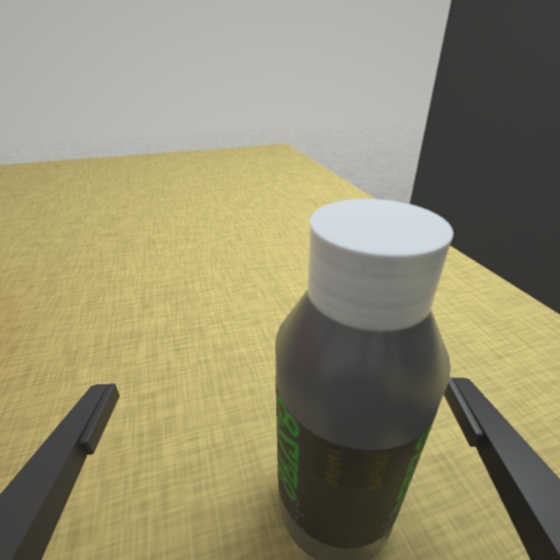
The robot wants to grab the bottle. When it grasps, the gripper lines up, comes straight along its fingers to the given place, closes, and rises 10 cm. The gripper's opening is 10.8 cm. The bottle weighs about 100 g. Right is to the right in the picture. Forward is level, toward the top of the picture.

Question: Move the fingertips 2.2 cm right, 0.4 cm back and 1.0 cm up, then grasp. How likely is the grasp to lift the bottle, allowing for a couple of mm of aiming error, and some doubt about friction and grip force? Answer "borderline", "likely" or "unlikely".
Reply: likely
